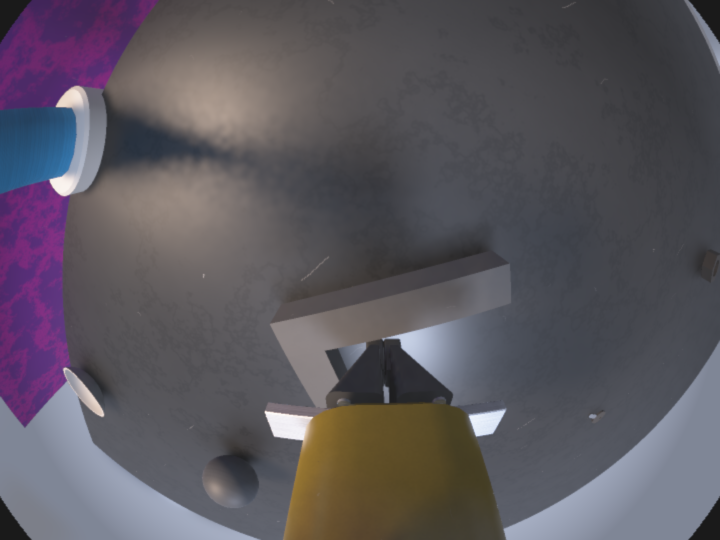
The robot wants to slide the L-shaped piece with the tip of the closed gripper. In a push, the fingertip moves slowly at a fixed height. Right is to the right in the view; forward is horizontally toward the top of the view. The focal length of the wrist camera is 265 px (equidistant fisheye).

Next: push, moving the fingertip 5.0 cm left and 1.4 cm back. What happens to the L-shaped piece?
It slides along with almost no turn.

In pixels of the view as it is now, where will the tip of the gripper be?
(298, 362)
